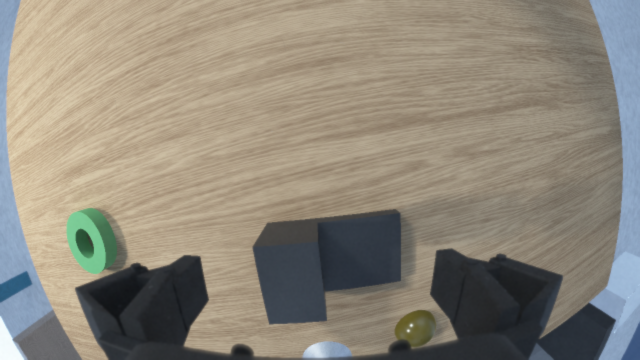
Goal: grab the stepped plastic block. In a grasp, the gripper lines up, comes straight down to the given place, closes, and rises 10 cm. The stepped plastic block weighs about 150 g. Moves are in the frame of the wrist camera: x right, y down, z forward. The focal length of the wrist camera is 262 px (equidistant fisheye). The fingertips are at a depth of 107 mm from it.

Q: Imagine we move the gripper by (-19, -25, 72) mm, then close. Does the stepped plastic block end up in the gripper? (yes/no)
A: no

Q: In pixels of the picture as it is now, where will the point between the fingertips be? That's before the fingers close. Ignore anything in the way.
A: (292, 207)
